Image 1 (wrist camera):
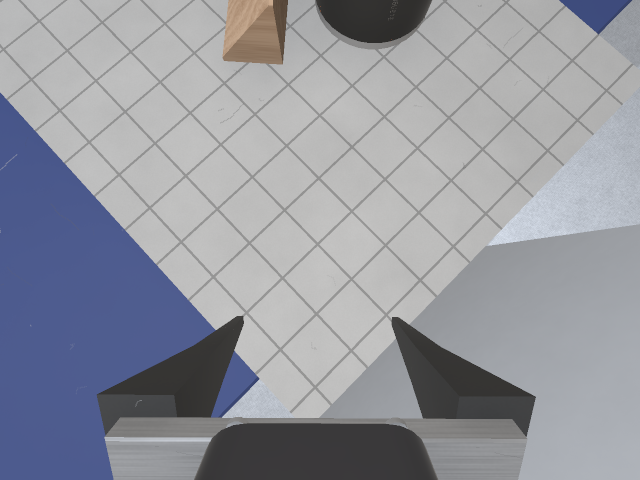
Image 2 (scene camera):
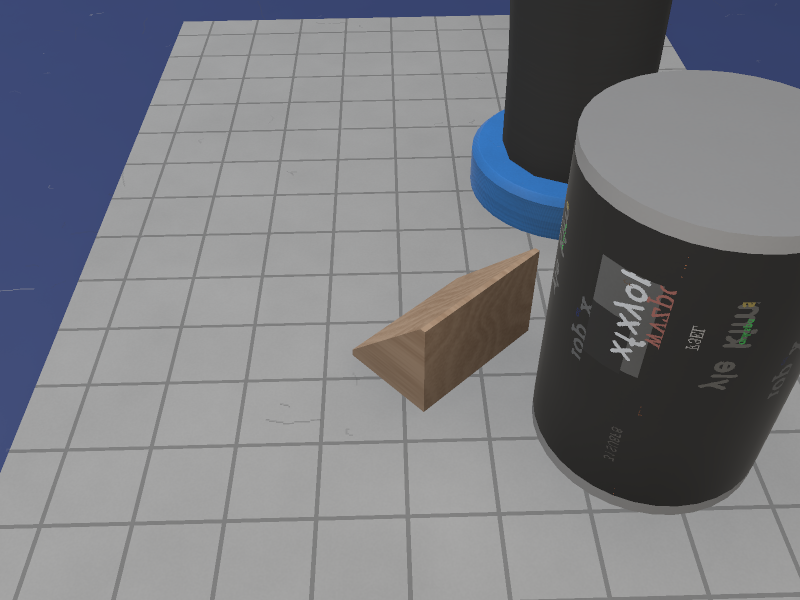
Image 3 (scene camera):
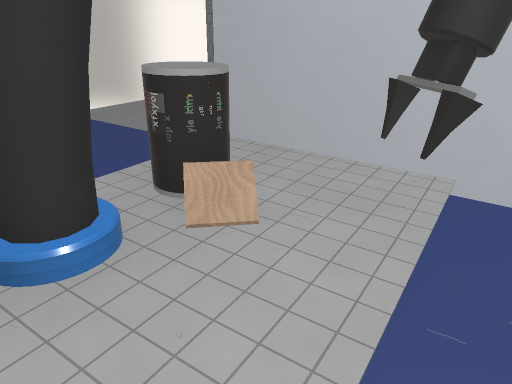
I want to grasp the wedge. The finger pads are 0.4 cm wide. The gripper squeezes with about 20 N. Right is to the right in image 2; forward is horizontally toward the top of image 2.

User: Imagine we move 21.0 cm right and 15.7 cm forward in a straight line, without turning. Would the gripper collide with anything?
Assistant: Yes.
